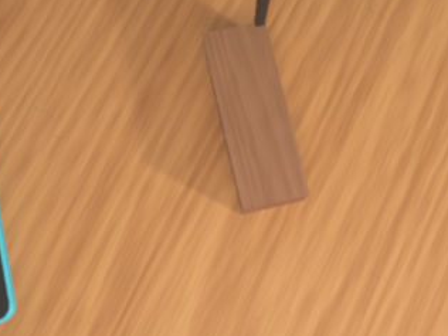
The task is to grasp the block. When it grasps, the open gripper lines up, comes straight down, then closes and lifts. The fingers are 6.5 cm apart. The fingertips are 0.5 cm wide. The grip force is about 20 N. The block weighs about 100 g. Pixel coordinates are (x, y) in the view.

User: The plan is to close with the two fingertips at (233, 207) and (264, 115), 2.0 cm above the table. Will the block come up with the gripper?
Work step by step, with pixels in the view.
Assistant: Way in: a finger hits the block at (262, 107).
Answer: No
